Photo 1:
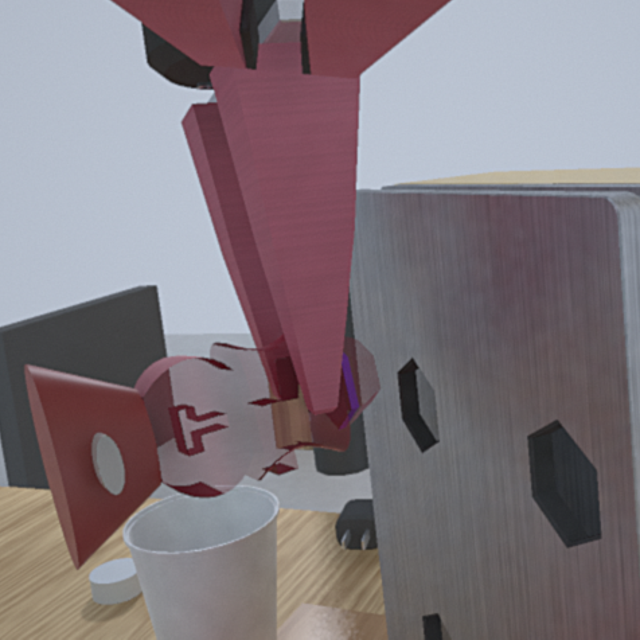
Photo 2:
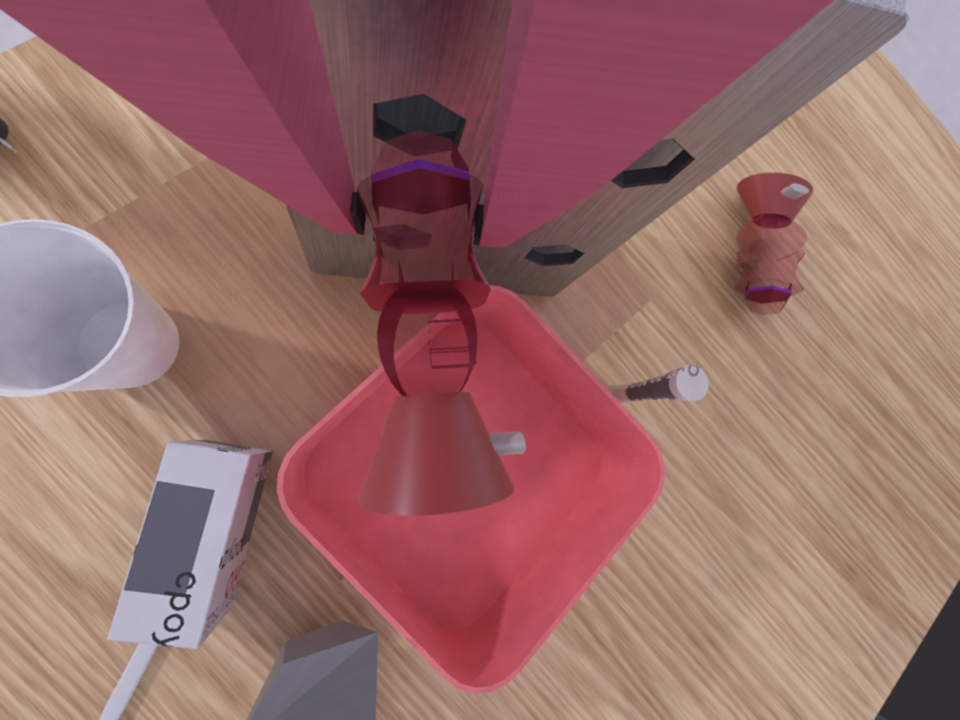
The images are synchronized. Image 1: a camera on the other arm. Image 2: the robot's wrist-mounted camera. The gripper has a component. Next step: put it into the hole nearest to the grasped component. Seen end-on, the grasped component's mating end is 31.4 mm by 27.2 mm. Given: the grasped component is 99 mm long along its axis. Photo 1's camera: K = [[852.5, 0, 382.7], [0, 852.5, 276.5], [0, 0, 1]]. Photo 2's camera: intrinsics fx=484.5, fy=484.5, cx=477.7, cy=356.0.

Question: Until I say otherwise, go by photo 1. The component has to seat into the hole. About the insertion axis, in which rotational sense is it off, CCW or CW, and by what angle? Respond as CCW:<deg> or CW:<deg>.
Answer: CCW:8
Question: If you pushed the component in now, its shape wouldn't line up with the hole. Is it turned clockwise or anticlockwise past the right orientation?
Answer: It's turned anticlockwise past it.
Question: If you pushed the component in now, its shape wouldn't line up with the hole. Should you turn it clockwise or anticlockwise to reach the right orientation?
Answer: Turn it clockwise.
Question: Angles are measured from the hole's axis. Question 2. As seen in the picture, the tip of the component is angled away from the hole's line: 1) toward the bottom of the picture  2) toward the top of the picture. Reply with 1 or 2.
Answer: 2
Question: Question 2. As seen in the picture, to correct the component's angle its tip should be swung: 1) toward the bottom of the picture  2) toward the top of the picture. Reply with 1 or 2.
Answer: 1
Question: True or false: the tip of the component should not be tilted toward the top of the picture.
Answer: True
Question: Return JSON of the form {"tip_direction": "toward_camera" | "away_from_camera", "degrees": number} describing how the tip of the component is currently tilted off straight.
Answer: {"tip_direction": "away_from_camera", "degrees": 5}
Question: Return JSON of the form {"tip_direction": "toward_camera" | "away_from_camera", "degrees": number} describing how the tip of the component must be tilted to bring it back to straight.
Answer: {"tip_direction": "toward_camera", "degrees": 5}
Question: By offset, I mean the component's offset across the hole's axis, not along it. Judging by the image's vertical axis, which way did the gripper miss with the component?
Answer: Up
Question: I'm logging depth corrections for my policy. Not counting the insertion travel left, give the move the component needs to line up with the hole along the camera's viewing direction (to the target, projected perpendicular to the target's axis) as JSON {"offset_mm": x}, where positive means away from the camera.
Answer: {"offset_mm": 4.7}
